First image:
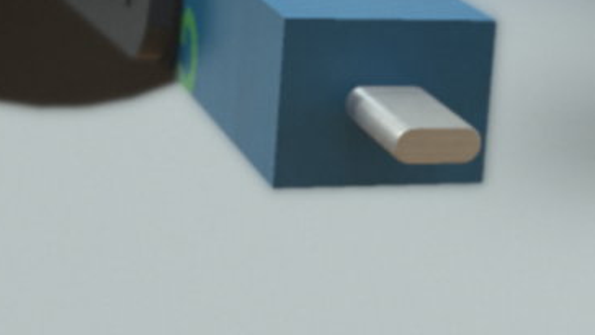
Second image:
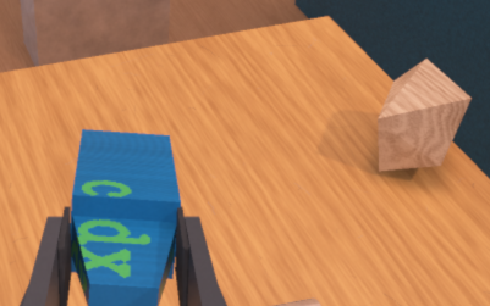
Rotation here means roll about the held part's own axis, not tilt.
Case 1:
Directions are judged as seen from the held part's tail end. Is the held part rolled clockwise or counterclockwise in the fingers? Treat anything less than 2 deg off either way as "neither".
Clockwise
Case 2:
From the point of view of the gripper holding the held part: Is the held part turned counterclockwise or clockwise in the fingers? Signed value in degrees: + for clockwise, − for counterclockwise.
+4
